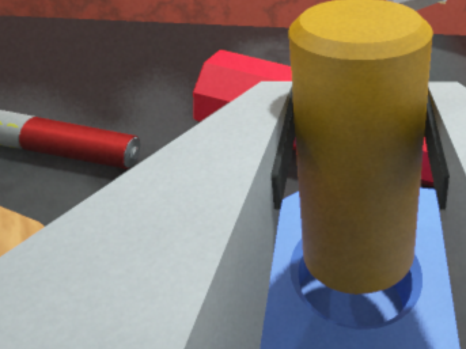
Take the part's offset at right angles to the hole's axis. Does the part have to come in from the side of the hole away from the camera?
Yes
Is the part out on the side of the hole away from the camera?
Yes
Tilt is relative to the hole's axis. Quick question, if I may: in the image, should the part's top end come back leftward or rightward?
It should come back 8° rightward.
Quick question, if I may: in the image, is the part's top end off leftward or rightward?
It is off 8° leftward.
